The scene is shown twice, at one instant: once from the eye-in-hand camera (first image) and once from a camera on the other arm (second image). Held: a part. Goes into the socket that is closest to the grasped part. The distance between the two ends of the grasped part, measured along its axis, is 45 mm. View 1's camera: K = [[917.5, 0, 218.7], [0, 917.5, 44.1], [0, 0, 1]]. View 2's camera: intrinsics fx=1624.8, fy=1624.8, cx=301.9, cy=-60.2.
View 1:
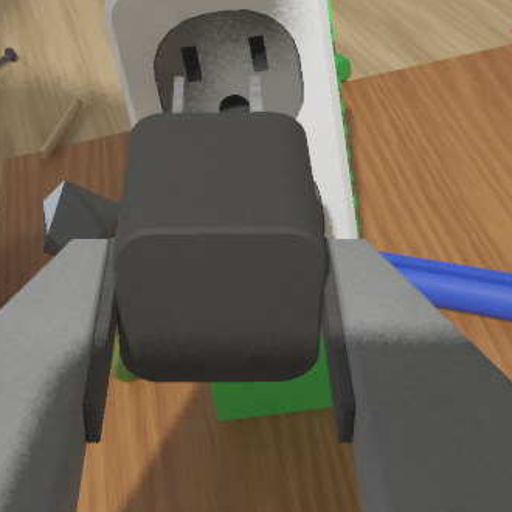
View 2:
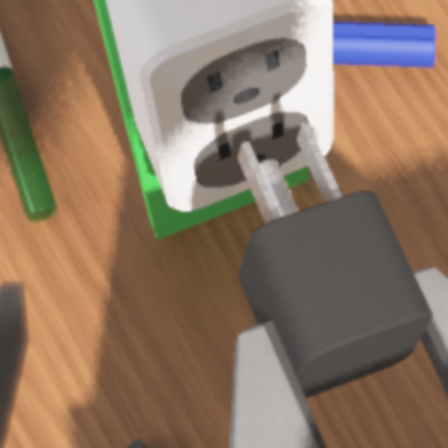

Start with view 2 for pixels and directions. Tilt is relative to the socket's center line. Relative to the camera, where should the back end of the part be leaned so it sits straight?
Toward the camera
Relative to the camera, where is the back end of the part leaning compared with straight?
Away from the camera
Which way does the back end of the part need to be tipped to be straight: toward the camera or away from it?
The back end needs to be tipped toward the camera.
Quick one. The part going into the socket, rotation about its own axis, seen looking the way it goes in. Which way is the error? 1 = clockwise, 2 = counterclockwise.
1
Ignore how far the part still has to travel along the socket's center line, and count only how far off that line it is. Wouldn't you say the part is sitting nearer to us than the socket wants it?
Yes
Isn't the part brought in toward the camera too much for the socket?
Yes
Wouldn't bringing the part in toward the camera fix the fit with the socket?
No
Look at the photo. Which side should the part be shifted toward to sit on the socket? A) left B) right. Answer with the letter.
B
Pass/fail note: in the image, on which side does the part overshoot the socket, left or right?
Left
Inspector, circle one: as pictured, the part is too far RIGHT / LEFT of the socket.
Left
